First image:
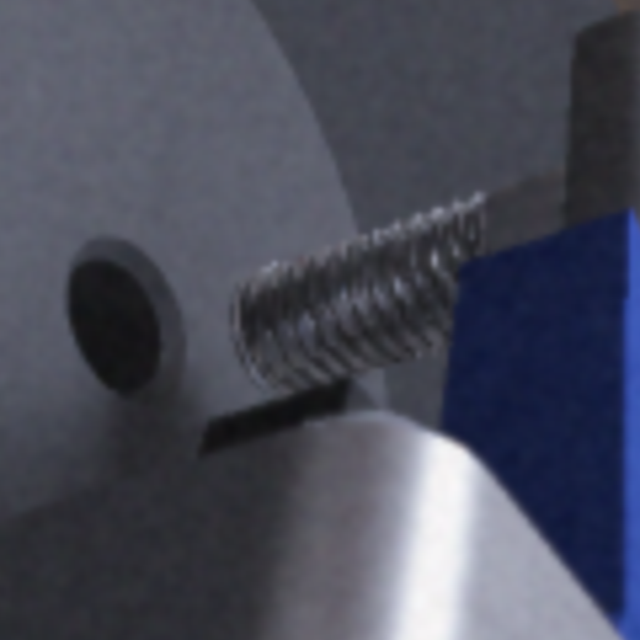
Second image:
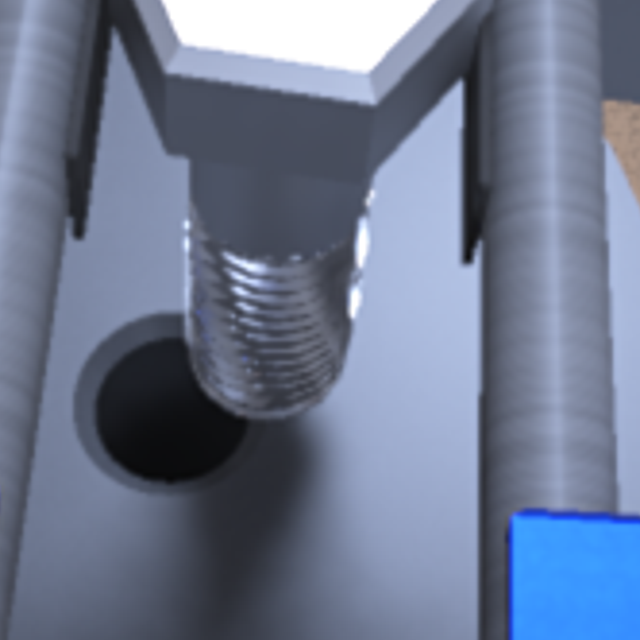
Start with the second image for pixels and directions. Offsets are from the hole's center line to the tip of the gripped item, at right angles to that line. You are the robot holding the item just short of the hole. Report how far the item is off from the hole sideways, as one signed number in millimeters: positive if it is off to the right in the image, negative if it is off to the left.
+10.0 mm
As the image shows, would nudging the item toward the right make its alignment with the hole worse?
Yes
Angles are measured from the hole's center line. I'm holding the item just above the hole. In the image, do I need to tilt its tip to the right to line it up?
Yes
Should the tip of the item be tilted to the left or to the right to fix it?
The tip should be tilted to the right.
